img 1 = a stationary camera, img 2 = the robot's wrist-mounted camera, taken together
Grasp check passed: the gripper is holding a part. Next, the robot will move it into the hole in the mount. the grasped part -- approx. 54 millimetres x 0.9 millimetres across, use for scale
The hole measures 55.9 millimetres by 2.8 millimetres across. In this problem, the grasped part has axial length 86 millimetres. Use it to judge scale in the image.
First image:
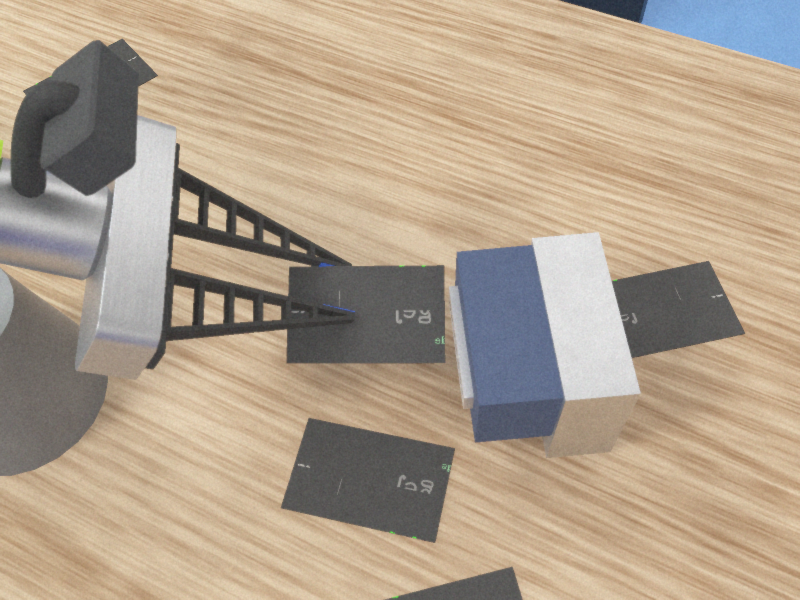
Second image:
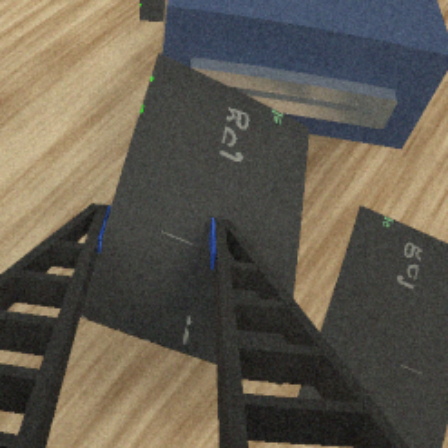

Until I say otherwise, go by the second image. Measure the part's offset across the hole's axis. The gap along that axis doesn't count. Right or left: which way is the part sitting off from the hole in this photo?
left
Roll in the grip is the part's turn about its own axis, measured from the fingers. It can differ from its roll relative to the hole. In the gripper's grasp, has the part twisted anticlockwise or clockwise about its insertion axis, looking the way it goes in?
Clockwise
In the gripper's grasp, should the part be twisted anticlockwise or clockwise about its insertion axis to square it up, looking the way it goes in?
Anticlockwise
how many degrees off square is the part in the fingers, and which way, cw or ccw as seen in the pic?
20.0° cw
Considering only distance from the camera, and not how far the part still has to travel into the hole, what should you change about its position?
Move it farther from the camera
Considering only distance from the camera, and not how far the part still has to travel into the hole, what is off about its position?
It is too close to the camera
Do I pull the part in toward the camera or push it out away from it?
Push it out away from the camera, 7.3 mm.
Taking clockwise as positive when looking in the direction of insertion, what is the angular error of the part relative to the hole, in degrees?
20.0°
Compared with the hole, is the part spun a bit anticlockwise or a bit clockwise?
clockwise
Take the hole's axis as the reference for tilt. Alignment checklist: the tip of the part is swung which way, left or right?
right
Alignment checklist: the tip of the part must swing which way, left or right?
left
